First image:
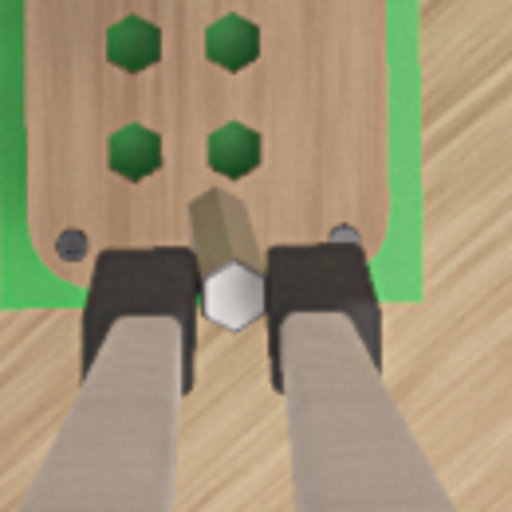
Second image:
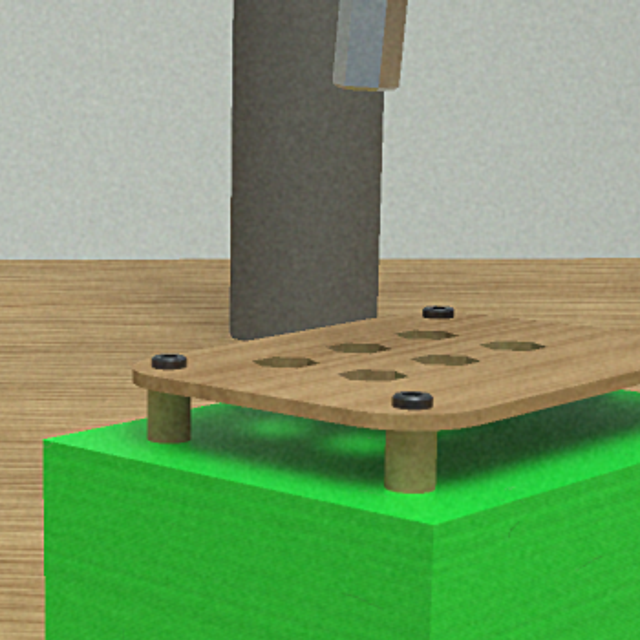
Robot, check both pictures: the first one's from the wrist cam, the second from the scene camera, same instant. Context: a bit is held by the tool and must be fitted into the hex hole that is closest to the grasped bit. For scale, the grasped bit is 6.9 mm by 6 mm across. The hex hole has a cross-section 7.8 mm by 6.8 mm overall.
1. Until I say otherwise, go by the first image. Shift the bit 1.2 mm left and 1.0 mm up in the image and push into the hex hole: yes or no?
No. That move goes the wrong way. Swing the bit's tail end 5.1° left, pivoting on its tip. Shift the bit 1.2 mm right and 1.0 mm up in the image. Then guide it straight in.
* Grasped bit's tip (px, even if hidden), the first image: [216, 217]
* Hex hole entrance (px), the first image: [234, 150]
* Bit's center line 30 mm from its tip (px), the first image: [234, 294]
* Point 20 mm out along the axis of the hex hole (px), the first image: [229, 186]
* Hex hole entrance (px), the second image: [372, 375]
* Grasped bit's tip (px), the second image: [365, 88]
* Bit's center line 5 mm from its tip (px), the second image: [369, 40]
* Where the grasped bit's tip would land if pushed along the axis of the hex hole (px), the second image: [358, 375]
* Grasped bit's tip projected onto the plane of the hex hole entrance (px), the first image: [224, 159]
